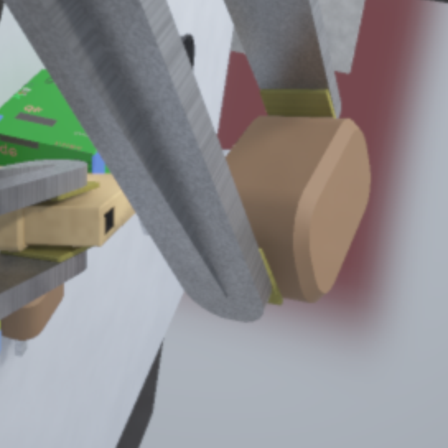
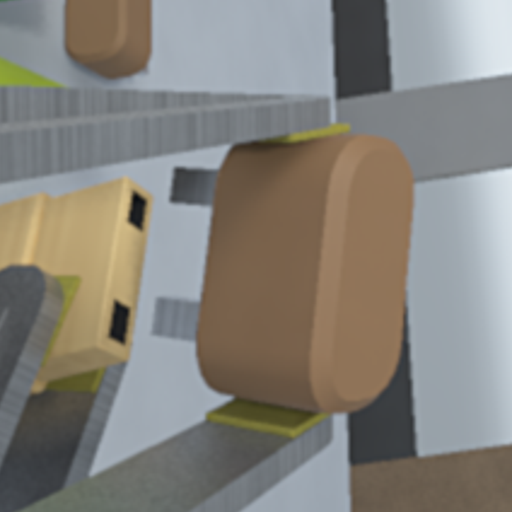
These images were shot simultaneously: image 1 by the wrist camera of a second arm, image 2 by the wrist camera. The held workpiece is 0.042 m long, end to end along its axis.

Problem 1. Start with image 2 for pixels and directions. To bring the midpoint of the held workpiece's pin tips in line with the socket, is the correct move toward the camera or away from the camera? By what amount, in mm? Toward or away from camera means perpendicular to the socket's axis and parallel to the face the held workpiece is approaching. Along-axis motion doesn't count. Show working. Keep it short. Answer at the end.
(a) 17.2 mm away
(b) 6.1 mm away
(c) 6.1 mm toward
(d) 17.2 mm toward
Image 2: leading end at [168, 249], socket at [128, 264]
Image 1: leading end at [171, 188], socket at [124, 207]
Let g be the gap along the axis, d the offset away from image 2's camera, and s the offset downward in image 2
s ≈ -0.7 mm
In image 2 it looks 6.6 mm out along the axis: 0.82 g + 0.58 d = 6.6
In image 1 it looks -4.6 mm across the axis (down is positive): 0.67 d + 0.74 s = -4.6
Solving: g = 12.4 mm, d = -6.1 mm
Answer: b
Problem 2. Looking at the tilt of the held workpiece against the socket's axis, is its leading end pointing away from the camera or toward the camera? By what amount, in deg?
away, 12 deg
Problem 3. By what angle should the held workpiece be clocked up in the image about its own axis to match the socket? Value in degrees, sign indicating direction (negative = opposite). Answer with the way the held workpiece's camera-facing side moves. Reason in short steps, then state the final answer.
Across its leading end, its midline runs from [157, 333] to [179, 167]
Matched to the socket, that would run from [133, 329] to [201, 175]
So it's rolled about 23° down in the image
Answer: 23
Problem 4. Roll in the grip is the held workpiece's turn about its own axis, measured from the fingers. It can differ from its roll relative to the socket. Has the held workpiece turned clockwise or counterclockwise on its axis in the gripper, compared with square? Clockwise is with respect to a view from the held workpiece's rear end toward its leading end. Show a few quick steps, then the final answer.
Across its leading end, its midline runs from [157, 333] to [179, 167]
Square in the fingers, that would run from [169, 330] to [167, 167]
So it's rolled about 11° clockwise
Answer: clockwise
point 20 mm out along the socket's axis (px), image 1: [205, 209]
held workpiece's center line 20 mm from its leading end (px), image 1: [247, 195]
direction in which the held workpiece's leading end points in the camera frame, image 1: [-0.88, 0.02, 0.48]
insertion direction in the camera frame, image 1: [-0.99, 0.01, 0.15]
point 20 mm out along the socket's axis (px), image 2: [226, 237]
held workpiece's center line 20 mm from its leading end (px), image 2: [262, 259]
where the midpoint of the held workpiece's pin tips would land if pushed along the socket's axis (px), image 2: [107, 266]
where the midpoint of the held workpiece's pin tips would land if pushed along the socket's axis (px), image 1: [120, 187]
